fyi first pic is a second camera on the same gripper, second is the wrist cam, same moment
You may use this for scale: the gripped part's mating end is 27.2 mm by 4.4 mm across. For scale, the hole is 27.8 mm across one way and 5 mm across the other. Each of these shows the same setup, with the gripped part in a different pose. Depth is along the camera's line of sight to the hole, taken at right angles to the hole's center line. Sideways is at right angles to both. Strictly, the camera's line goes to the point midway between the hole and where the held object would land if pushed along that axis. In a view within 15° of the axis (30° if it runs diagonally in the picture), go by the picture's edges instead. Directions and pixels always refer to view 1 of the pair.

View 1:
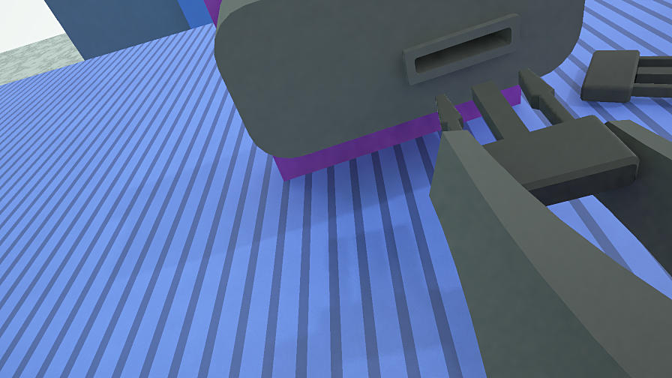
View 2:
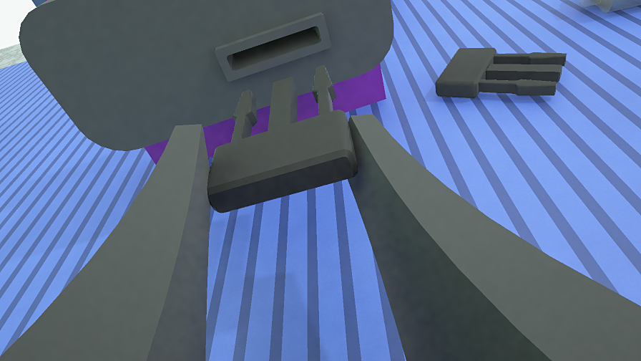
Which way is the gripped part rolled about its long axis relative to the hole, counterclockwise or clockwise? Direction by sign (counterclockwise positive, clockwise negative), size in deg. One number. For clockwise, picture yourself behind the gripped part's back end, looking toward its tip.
3

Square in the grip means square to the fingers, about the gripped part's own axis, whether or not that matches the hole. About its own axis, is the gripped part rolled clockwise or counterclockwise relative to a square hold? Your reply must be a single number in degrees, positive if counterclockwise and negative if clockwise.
21

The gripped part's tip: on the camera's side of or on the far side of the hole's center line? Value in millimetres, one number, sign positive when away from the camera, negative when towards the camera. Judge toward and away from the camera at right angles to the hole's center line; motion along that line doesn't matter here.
5.3

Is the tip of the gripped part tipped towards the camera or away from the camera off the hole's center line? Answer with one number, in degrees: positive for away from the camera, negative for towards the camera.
4

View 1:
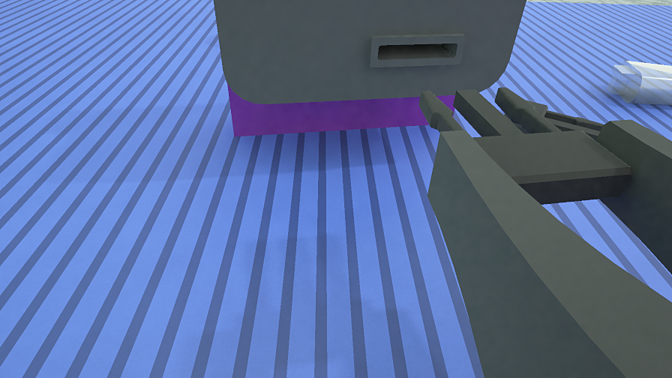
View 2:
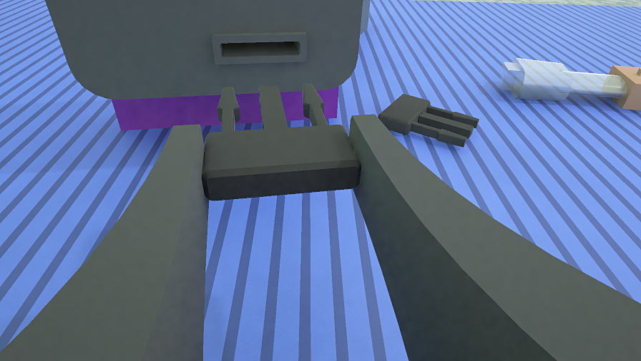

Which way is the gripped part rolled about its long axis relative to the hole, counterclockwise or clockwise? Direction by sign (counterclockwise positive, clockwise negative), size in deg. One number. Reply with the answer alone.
0

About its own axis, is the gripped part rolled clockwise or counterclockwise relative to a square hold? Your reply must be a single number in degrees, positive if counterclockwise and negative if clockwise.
0

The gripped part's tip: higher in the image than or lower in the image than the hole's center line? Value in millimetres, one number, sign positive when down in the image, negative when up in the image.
0.0

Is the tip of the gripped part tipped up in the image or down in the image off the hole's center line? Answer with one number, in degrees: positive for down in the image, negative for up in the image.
0

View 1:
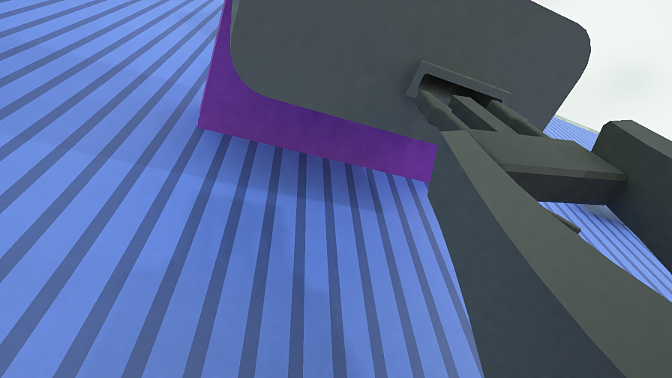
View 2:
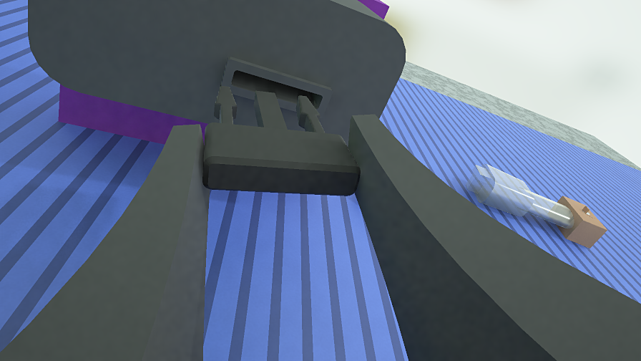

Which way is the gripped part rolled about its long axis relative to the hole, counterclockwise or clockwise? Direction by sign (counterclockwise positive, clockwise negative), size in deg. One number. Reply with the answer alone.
9

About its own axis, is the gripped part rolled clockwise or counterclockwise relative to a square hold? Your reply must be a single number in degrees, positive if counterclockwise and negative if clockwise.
-11

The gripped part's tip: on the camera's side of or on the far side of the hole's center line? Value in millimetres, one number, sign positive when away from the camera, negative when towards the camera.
-4.4
